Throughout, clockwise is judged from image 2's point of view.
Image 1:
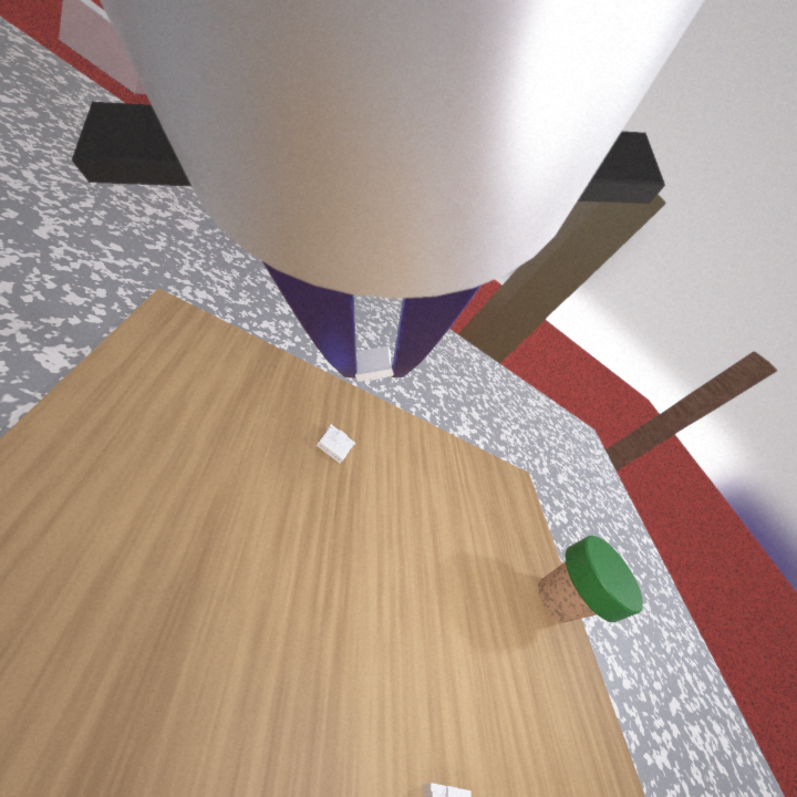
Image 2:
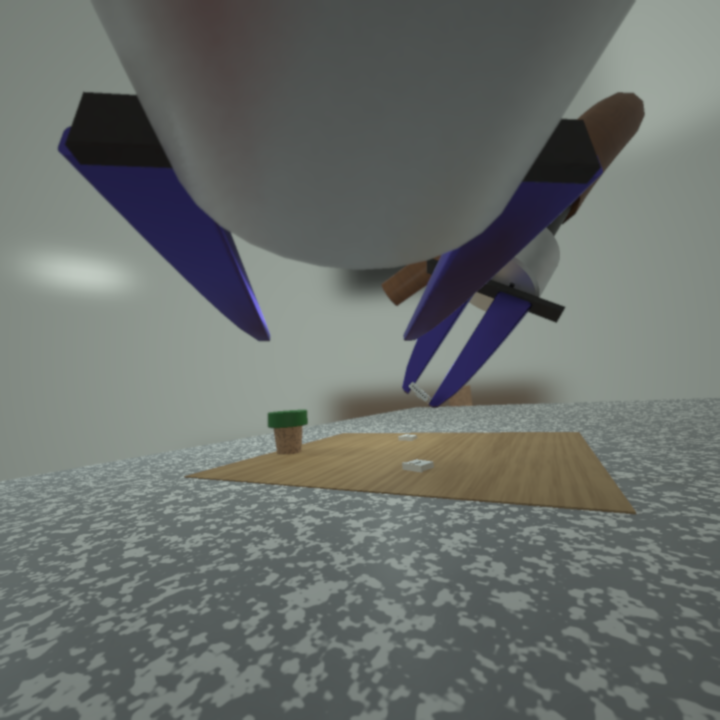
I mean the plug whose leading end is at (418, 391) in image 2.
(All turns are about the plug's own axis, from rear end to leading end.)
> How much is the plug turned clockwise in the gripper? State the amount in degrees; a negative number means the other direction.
+14.0
